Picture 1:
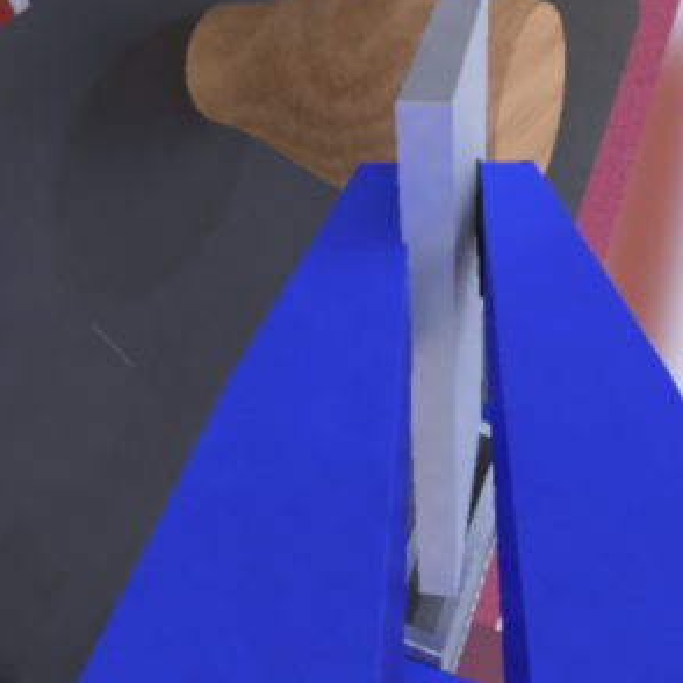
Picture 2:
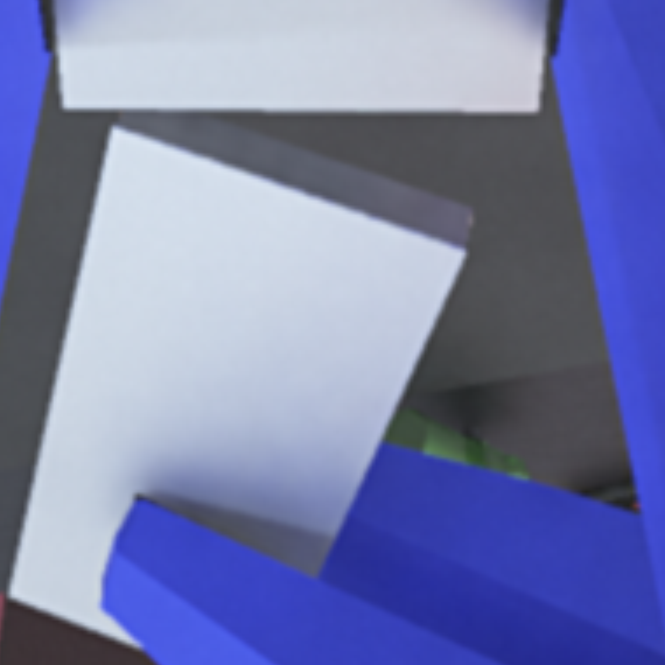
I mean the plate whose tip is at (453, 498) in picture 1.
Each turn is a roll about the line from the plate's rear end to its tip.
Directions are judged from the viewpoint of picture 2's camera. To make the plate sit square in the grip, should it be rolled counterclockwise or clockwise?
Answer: Clockwise
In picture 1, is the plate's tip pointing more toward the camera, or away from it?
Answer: Away
